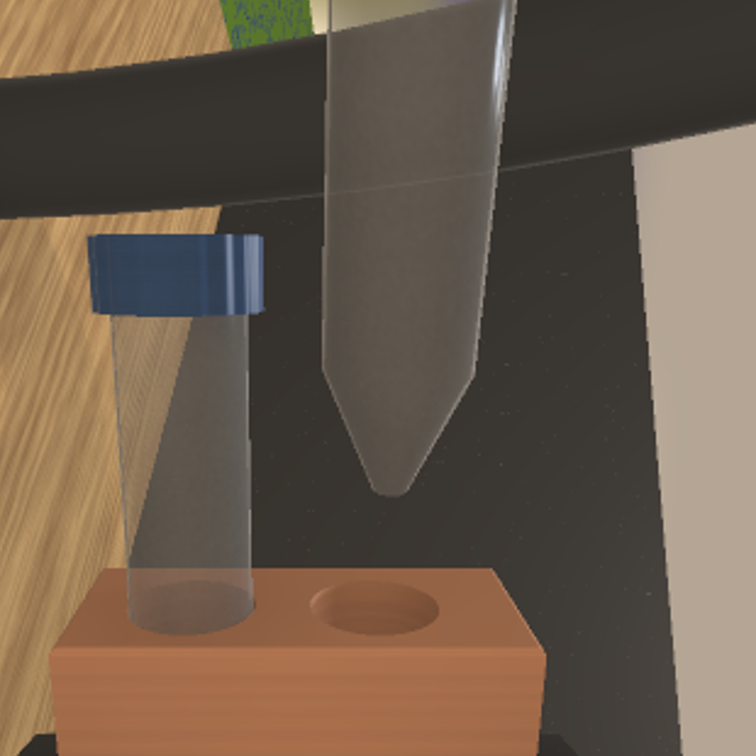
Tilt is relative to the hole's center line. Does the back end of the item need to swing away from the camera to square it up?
Yes
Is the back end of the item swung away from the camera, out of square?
No
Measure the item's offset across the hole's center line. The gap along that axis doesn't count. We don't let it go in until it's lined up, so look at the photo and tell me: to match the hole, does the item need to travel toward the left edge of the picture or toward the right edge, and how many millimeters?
Toward the left edge, 1.4 mm
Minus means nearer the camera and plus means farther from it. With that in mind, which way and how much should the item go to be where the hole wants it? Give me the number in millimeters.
+8.6 mm
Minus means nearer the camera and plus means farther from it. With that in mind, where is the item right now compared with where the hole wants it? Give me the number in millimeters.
-8.6 mm
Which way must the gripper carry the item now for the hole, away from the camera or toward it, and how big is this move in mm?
Away from the camera, 8.6 mm.
